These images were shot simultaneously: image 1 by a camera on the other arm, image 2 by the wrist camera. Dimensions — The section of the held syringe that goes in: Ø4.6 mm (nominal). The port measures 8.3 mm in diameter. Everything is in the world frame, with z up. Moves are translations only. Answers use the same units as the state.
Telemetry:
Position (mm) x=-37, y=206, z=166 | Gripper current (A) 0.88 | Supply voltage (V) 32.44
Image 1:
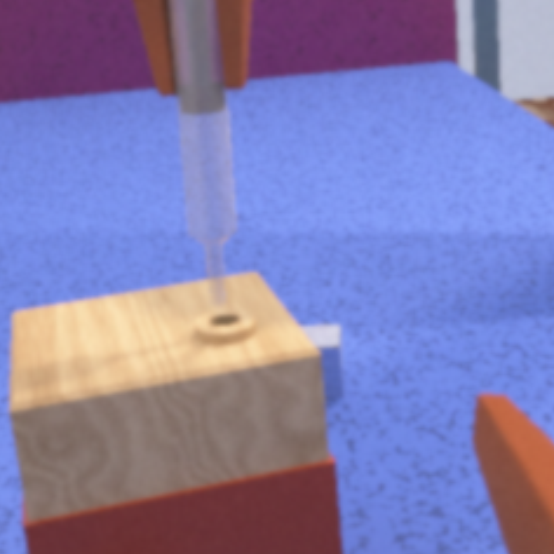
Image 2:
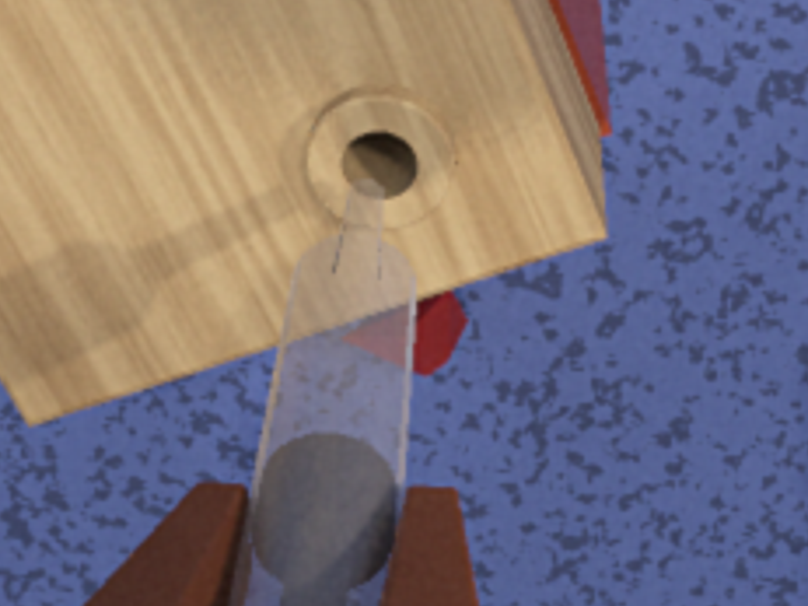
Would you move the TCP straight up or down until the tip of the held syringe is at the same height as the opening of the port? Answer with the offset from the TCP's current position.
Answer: x=0, y=0, z=-5
